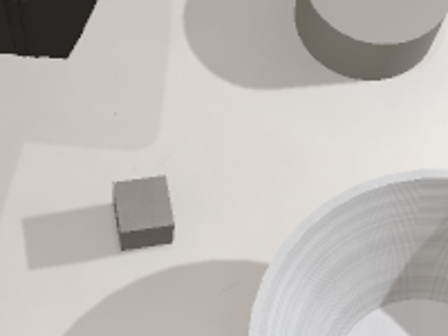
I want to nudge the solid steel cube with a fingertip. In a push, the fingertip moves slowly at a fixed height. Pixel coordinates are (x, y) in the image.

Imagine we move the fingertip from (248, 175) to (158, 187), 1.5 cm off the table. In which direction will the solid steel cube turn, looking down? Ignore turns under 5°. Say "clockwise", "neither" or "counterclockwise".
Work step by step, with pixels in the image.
In the image, it goes mostly left.
The center of mass is at (143, 213). Projected to the push's height, it's at (143, 208).
The push's line passes above the center of mass.
Pushing left, above the center of mass, turns it counterclockwise.
Answer: counterclockwise
